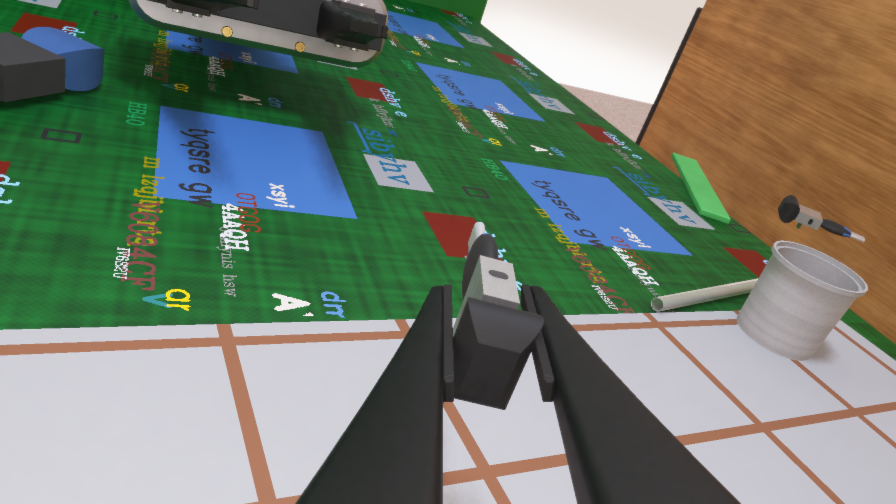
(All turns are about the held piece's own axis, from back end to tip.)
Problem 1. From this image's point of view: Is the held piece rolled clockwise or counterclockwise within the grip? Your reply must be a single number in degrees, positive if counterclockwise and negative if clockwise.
-16.6
